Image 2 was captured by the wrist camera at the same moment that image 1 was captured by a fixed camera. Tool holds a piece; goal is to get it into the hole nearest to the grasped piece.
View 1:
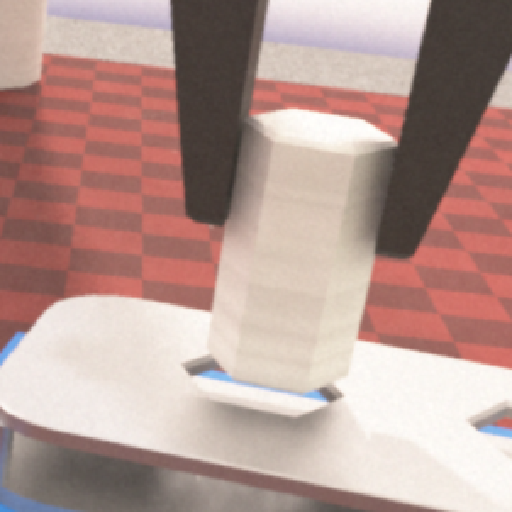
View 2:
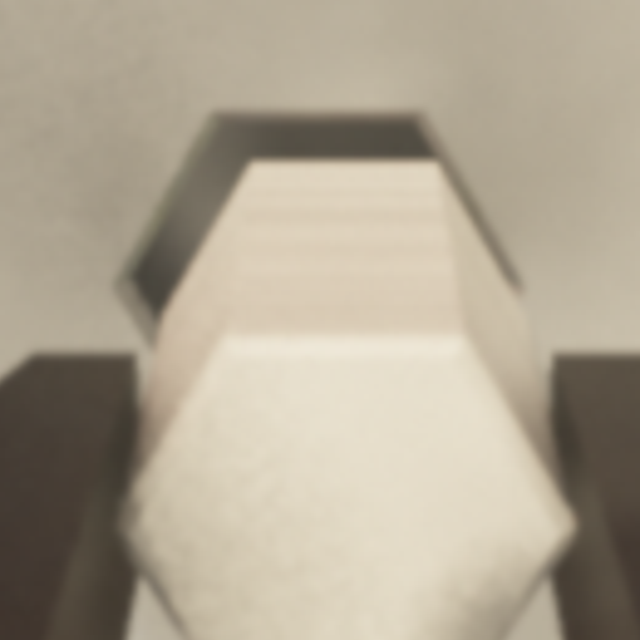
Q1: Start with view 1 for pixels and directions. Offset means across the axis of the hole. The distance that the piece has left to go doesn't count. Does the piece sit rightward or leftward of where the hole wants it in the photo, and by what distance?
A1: Rightward, 2.1 mm
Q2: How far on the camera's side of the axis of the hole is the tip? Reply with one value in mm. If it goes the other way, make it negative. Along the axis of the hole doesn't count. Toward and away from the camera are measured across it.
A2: 0.9
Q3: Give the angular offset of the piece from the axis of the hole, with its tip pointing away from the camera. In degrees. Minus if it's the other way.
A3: 0
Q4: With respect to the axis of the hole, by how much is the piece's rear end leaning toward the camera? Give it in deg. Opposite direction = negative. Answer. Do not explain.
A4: 0
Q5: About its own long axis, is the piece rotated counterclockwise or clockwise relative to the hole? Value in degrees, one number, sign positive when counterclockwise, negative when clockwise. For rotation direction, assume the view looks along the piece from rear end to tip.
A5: 0
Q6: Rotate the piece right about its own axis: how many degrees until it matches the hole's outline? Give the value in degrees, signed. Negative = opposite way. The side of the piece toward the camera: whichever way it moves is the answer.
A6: 0
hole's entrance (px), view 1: (262, 379)
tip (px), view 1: (275, 366)
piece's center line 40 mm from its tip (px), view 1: (314, 165)
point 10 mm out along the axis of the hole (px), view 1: (271, 333)
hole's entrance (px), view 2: (318, 287)
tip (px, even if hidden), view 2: (344, 309)
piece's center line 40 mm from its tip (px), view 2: (344, 494)
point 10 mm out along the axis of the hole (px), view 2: (317, 324)
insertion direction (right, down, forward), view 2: [0.00, -0.31, 0.95]
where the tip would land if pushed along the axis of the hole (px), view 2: (344, 296)
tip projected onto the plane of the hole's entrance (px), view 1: (272, 383)
